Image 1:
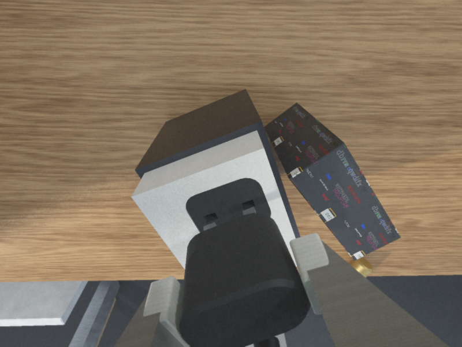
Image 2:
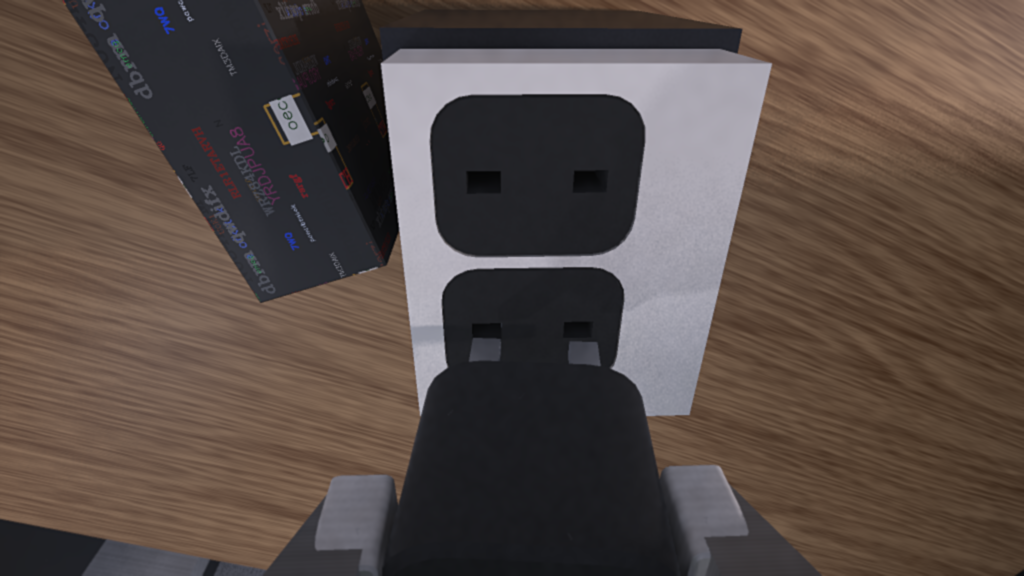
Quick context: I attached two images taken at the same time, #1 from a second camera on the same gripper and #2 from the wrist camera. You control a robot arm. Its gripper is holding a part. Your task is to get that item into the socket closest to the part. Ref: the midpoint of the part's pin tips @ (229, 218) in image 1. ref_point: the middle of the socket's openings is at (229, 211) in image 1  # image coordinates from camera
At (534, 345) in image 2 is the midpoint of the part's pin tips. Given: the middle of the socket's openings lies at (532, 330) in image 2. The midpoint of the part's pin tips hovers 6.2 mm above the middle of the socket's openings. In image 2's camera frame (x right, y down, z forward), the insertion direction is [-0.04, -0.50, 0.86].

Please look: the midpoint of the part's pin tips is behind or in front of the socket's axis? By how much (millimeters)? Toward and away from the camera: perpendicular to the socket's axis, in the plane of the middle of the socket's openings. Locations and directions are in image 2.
0 mm

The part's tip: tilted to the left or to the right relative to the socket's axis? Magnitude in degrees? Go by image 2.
right, 6 degrees

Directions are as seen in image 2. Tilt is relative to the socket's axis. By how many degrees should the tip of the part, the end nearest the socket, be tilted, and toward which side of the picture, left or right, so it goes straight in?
6° to the left

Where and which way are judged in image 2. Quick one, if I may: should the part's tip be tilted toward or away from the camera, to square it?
Away

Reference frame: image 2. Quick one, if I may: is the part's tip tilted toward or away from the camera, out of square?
Toward
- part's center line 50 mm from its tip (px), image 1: (243, 304)
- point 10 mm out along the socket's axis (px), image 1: (229, 223)
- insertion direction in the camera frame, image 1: [-0.04, -0.49, 0.87]
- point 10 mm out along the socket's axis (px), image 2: (535, 356)
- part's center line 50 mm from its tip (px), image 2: (530, 559)
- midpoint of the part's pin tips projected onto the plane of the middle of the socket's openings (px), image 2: (532, 330)
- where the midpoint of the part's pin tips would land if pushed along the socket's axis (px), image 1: (229, 211)

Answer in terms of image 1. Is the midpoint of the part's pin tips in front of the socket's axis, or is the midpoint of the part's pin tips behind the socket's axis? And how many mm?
0 mm

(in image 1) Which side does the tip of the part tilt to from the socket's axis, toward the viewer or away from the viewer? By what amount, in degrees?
away, 5 degrees

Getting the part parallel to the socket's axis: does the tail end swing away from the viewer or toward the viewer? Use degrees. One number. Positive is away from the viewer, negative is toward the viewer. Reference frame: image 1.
5
